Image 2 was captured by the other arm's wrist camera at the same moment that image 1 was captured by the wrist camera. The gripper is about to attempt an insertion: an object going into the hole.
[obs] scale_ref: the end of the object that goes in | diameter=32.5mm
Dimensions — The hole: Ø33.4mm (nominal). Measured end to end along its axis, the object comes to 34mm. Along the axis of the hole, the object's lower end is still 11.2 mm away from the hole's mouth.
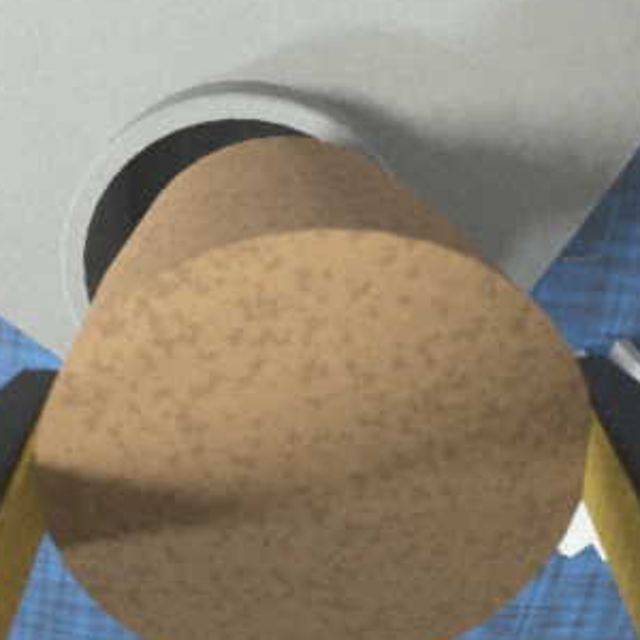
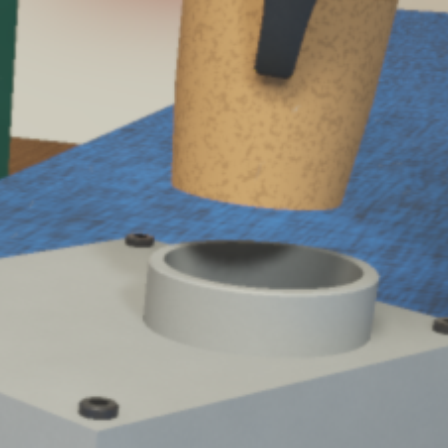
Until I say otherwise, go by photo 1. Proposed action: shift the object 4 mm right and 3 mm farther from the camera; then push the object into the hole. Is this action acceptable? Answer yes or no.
No. That move goes the wrong way. Swing the object's tail end 2° left and 3° closer to the camera, pivoting on its leading end. Shift the object 4 mm left and 3 mm farther from the camera. Then push it straight in.
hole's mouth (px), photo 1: (239, 272)
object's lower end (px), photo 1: (282, 283)
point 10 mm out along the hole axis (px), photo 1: (237, 306)
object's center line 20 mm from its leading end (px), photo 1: (301, 386)
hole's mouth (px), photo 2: (262, 264)
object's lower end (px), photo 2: (255, 193)
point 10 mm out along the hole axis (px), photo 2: (269, 206)
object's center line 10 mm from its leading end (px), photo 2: (265, 133)
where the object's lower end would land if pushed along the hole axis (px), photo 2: (248, 257)
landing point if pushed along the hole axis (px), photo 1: (280, 248)
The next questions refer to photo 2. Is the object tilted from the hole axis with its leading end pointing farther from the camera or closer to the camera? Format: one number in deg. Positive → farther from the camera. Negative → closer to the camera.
-2
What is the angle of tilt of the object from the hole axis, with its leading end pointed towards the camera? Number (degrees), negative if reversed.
+2
